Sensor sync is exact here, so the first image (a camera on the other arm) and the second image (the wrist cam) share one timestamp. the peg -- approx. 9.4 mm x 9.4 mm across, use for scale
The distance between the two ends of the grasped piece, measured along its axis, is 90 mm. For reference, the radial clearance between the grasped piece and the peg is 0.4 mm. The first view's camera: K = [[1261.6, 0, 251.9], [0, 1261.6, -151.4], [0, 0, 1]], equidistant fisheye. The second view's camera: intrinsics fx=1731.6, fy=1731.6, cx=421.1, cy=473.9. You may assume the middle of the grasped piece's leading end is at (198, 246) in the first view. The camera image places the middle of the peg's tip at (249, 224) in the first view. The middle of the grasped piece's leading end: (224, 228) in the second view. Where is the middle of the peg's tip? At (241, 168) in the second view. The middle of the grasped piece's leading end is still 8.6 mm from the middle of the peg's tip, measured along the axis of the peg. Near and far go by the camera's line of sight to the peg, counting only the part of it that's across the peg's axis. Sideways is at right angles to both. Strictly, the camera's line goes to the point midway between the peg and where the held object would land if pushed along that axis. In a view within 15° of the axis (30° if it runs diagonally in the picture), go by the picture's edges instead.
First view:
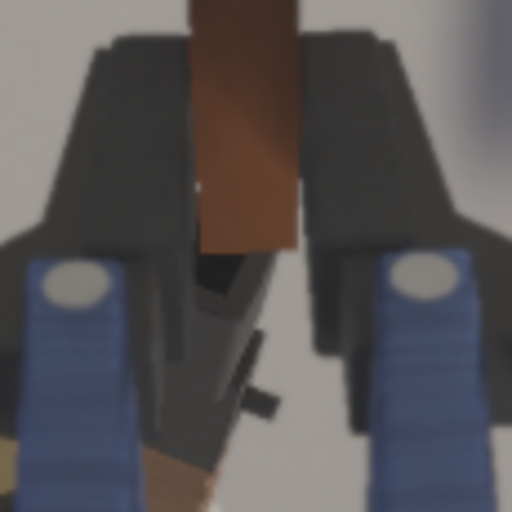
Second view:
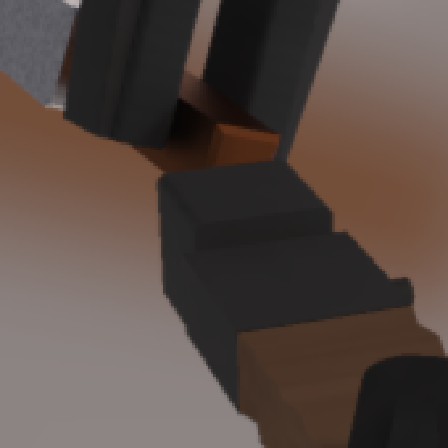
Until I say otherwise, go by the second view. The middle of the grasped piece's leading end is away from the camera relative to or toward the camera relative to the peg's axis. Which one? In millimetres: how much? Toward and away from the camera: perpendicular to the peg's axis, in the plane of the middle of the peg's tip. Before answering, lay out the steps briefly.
The second view: leading end at (224, 228), peg at (241, 168)
The first view: leading end at (198, 246), peg at (249, 224)
Let g be the gap along the axis, d the offset away from the second view's camera, and s the offset downward in the second view
s ≈ 6.8 mm
In the second view it looks 2.5 mm out along the axis: 0.59 g + 0.81 d - 0.02 s = 2.5
In the first view it looks 2.4 mm out along the axis: 0.7 g - 0.29 d - 0.66 s = 2.4
Solving: g = 8.6 mm, d = -3.0 mm
Answer: toward, 3.0 mm
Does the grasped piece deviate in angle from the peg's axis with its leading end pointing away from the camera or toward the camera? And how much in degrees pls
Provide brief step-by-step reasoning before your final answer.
Leading end at (224, 228)
30 mm back along its center line: (310, 338)
If it were straight, that would be at (359, 336)
The difference has a component of 34.3 px toward the camera
At about 7.17 px/mm, that's 34.3 / 7.17 = 4.8 mm
Its back end leans asin(4.8 / 30) = 9° that way, so its leading end points away from the camera
Answer: away, 9°
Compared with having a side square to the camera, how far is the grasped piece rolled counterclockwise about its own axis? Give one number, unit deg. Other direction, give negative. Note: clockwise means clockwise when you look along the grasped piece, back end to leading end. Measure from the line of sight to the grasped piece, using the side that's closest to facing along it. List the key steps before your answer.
Across its leading end, its midline runs from (159, 237) to (288, 219)
Square to the camera, that would run from (171, 269) to (277, 186)
So it's rolled about 33° clockwise
Answer: -33
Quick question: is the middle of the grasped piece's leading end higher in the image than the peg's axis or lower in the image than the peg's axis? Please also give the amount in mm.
lower, 6.8 mm
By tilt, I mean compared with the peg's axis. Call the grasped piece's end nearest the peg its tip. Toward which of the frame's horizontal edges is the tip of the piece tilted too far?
Toward the top edge
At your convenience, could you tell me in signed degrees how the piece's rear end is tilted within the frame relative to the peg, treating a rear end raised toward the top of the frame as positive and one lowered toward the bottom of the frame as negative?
-6°
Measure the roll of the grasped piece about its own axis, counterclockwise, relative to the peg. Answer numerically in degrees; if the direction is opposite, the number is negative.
20
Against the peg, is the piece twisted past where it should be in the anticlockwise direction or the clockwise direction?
anticlockwise
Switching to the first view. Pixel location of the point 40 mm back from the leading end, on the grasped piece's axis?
(153, 439)
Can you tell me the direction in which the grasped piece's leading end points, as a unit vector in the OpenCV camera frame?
[0.17, -0.85, -0.50]
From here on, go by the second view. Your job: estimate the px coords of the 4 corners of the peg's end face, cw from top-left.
(224, 133), (276, 143), (258, 202), (205, 193)
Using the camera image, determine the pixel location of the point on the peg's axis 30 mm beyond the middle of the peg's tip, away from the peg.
(372, 266)
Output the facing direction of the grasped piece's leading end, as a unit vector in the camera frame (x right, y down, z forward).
[-0.38, -0.49, 0.78]
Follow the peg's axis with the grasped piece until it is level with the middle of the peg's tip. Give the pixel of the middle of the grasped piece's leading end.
(191, 201)
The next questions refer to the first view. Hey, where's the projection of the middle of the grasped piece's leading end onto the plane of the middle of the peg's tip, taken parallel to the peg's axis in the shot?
(194, 190)
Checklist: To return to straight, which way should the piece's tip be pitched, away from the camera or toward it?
The tip should be pitched 2° away from the camera.
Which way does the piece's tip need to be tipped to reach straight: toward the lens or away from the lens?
Away from the lens, by 2°.
